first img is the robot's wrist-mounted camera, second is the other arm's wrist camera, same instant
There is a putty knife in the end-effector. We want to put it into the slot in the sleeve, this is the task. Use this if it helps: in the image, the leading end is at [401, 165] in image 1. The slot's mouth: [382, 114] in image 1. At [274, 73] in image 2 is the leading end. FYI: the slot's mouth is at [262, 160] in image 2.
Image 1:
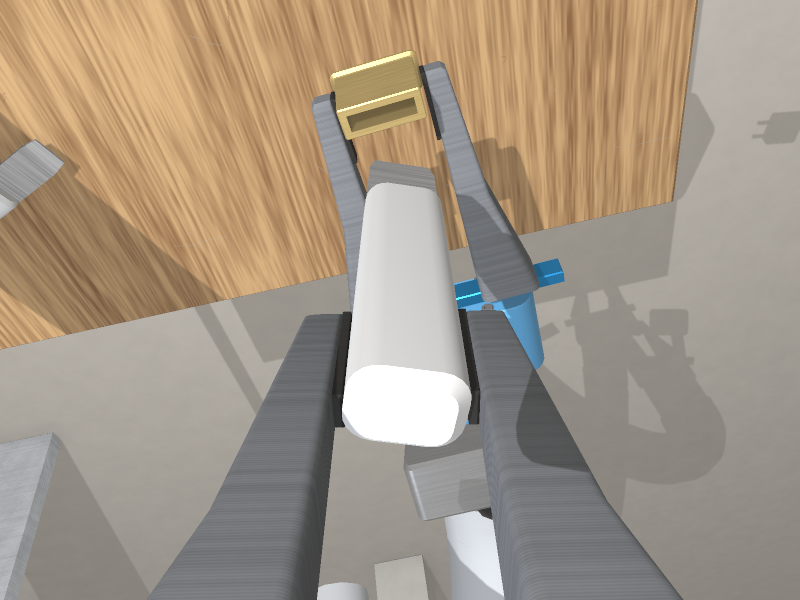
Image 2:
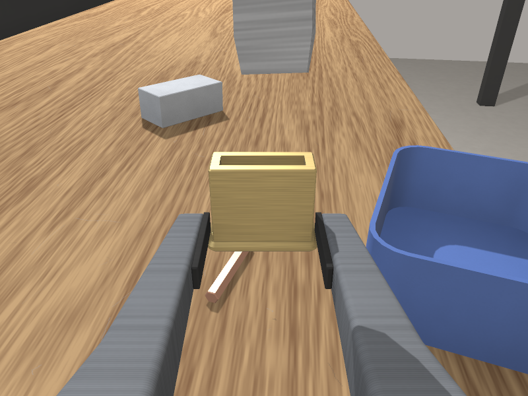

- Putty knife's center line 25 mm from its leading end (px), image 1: [402, 197]
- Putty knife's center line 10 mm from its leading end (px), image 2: [273, 24]
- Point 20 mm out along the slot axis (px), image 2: [262, 81]
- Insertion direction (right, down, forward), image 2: [0.00, 0.86, 0.50]
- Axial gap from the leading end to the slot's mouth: 22.9 mm
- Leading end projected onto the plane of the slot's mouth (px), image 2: [273, 168]
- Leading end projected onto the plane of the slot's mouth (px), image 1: [394, 124]
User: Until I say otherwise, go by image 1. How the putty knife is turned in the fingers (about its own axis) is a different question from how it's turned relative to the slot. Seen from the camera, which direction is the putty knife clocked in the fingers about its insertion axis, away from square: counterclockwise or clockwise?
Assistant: clockwise
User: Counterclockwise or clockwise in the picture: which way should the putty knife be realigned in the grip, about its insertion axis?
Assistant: counterclockwise
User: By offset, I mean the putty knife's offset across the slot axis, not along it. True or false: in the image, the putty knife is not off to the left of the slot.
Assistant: True
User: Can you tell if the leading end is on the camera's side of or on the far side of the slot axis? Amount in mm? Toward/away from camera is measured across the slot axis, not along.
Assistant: 4.1 mm to the far side
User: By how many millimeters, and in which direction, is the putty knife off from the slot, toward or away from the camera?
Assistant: 4.1 mm away from the camera
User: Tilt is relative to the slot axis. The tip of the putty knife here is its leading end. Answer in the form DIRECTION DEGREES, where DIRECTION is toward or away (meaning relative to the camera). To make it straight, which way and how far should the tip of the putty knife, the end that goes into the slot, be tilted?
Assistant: toward 16
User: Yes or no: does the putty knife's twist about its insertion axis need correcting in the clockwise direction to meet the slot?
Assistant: No
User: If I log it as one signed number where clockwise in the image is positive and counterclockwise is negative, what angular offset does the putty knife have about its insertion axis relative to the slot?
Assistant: 24°
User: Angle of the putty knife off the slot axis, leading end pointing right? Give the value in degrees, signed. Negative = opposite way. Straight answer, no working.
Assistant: +3
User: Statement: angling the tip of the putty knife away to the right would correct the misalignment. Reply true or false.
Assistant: false
